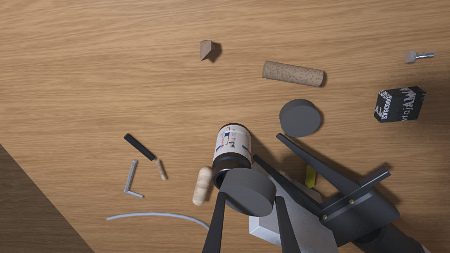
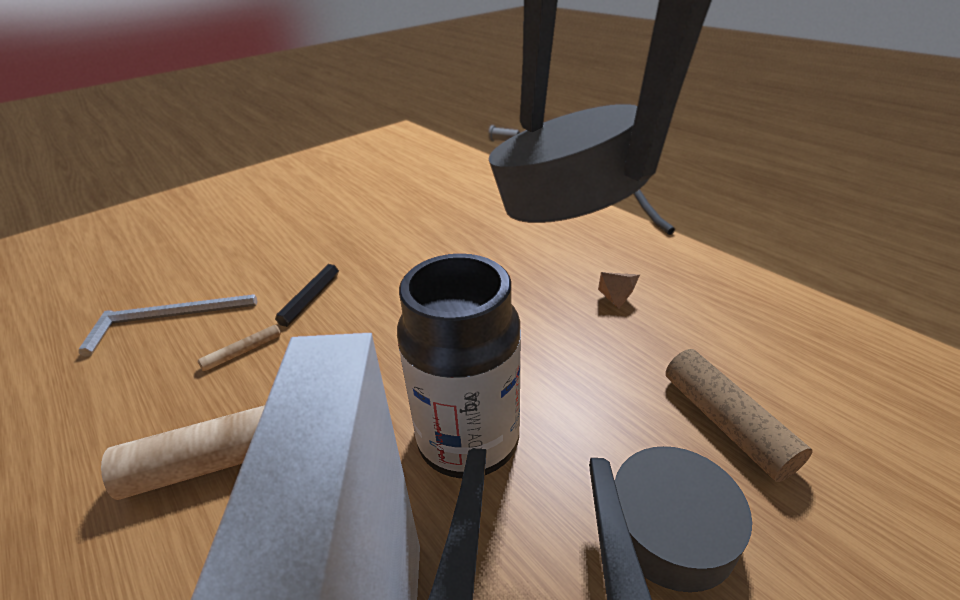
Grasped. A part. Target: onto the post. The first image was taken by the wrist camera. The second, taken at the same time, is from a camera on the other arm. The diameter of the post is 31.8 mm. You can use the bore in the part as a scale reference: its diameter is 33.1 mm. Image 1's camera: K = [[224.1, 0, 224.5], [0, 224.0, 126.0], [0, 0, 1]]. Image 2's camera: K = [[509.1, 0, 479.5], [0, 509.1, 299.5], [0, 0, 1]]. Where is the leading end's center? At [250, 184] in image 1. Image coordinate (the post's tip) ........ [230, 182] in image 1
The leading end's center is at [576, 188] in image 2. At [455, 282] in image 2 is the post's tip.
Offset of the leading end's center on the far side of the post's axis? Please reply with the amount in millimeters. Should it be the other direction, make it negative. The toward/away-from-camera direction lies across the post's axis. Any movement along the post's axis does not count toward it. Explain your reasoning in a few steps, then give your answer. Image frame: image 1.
Image 1: leading end at [250, 184], post at [230, 182]
Image 2: leading end at [576, 188], post at [455, 282]
Let g be the gap along the axis, d the offset away from image 1's camera, and s the offset to the right in image 1
s ≈ 15.7 mm
In image 1 it looks 0.2 mm out along the axis: 0.75 g + 0.66 d - 0.03 s = 0.2
In image 2 it looks 21.2 mm out along the axis: 0.81 g - 0.28 d - 0.51 s = 21.2
Solving: g = 26.1 mm, d = -28.7 mm
Answer: -28.7
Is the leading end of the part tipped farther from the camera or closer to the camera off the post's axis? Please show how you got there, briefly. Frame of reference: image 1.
Leading end at [250, 184]
10 mm back along its center line: [246, 196]
If it were straight, that would be at [250, 195]
The difference has a component of 1.6 px farther from the camera
At about 0.95 px/mm, that's 1.6 / 0.95 = 1.7 mm
Its tail end leans asin(1.7 / 10) = 10° that way, so its leading end points closer to the camera
Answer: closer
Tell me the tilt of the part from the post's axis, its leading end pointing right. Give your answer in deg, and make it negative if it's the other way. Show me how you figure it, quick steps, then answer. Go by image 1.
Leading end at [250, 184]
10 mm back along its center line: [246, 196]
If it were straight, that would be at [250, 195]
The difference has a component of 4.0 px left
At about 1.48 px/mm, that's 4.0 / 1.48 = 2.7 mm
Its tail end leans asin(2.7 / 10) = 16° that way, so its leading end points right
Answer: 16
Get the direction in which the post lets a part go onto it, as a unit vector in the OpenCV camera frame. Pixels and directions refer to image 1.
[0.08, -0.57, 0.82]
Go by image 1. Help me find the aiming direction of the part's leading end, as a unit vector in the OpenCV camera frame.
[0.35, -0.66, 0.66]
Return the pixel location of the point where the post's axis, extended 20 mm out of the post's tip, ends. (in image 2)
[449, 219]
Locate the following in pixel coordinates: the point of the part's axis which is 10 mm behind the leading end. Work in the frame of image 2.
[566, 150]
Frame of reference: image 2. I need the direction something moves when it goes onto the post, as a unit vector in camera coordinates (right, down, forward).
[0.04, 0.79, 0.61]
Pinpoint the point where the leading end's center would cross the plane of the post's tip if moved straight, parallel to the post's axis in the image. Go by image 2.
[569, 273]
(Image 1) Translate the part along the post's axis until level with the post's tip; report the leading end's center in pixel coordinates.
[250, 159]
